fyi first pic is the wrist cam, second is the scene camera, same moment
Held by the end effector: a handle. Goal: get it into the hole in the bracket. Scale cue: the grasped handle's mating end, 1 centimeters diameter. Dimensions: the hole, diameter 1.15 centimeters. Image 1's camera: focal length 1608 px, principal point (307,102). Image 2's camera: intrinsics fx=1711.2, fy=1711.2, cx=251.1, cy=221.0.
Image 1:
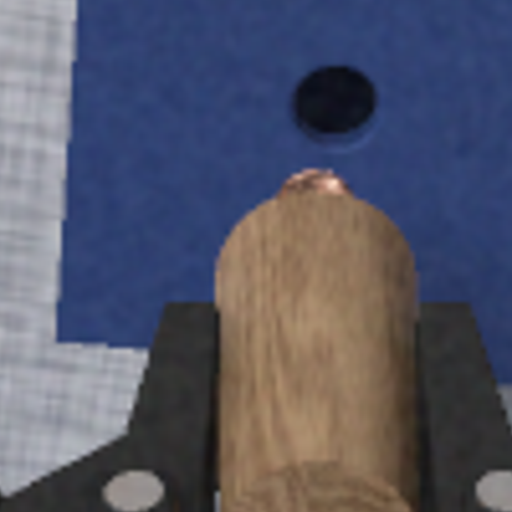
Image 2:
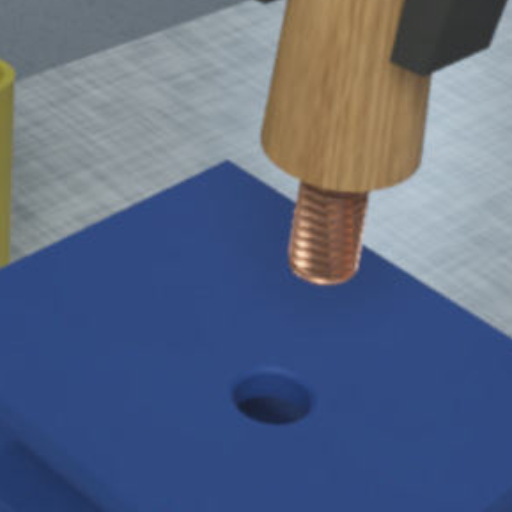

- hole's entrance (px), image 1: (335,108)
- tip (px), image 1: (315,206)
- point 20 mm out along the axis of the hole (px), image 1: (338,167)
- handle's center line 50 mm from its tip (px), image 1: (318,433)
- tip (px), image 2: (322,265)
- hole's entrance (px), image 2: (272,394)
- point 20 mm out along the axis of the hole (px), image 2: (288,287)
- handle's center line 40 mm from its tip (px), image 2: (362,13)
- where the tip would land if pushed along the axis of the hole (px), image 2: (302,392)
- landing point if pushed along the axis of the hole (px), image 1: (314,133)
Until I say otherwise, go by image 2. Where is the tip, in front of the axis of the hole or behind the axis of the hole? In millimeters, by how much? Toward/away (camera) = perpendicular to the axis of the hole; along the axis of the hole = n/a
behind, 2 mm
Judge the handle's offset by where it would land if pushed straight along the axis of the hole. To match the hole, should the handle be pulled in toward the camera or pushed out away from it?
Pulled in
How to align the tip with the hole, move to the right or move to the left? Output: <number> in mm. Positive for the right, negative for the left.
-4
